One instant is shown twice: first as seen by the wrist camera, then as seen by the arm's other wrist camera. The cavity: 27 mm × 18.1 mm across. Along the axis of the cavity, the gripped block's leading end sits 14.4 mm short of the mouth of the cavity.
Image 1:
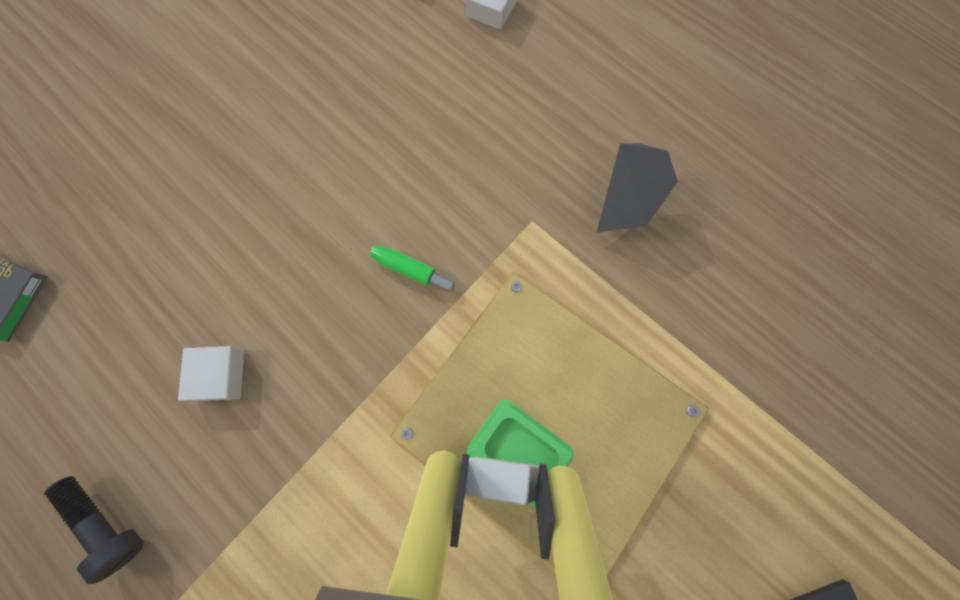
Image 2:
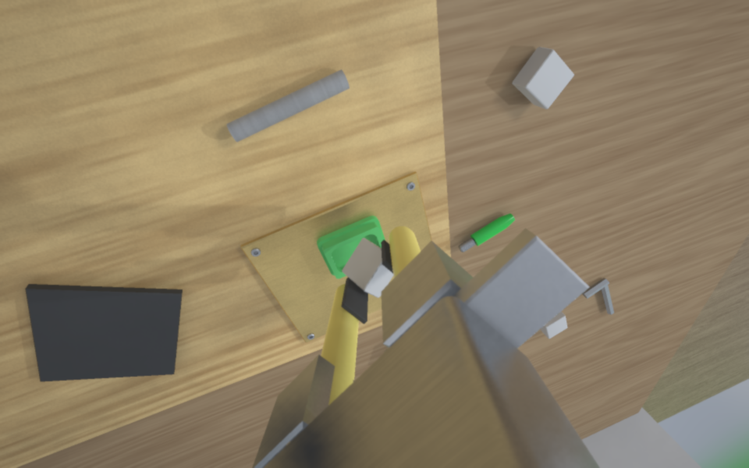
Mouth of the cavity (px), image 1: [521, 453]
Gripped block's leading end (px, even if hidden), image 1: [511, 478]
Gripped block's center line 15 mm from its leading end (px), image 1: [501, 480]
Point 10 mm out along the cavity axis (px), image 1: [524, 456]
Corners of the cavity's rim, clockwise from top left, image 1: [507, 413], [563, 455], [537, 495], [480, 451]
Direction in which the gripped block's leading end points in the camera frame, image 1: [0.29, 0.33, 0.90]
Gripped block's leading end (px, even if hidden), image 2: [359, 258]
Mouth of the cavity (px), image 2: [357, 253]
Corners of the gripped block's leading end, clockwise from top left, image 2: [362, 237], [376, 246], [356, 278], [341, 270]
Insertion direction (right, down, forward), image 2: [-0.31, -0.54, 0.78]
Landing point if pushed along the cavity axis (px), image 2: [352, 242]
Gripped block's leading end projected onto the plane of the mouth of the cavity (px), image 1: [509, 473]
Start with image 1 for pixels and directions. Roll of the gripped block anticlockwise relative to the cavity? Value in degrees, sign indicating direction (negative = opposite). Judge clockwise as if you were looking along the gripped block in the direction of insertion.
30
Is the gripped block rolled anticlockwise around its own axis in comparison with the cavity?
Yes
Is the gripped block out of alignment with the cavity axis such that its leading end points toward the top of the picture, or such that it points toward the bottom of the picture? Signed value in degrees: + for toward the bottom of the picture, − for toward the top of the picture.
7
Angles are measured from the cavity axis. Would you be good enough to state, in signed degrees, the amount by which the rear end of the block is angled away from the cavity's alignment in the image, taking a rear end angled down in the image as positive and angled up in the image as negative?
-7°
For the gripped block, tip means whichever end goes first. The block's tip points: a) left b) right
b
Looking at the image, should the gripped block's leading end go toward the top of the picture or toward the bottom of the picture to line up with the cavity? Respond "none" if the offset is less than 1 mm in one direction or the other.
Up
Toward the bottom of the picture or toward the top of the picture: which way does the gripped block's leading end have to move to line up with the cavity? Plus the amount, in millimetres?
7 mm up
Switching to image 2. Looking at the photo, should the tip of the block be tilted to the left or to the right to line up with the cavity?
To the right.
